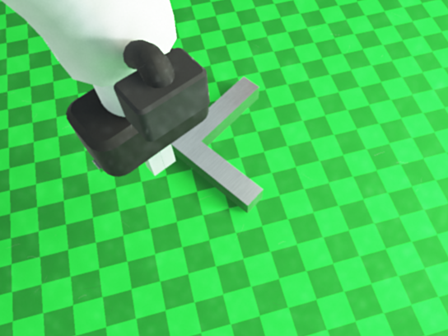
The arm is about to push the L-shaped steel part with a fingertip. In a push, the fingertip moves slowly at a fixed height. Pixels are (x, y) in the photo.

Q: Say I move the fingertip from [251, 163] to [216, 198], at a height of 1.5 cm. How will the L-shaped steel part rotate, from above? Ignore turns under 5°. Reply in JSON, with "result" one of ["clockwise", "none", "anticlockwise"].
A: {"result": "clockwise"}
